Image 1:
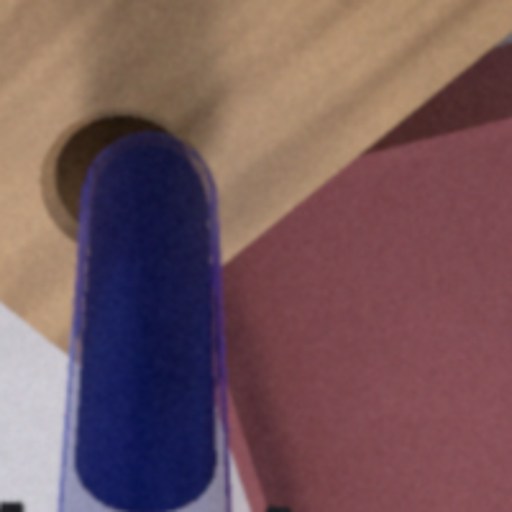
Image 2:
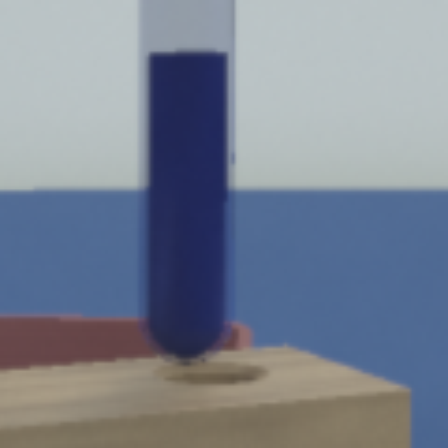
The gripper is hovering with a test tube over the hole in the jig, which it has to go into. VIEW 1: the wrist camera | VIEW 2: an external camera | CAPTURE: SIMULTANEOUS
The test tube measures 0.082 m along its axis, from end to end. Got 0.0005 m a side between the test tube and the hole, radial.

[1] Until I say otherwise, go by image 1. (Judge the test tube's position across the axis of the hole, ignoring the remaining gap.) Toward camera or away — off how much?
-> 3.2 mm toward the camera.

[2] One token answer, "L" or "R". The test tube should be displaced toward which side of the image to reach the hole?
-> L
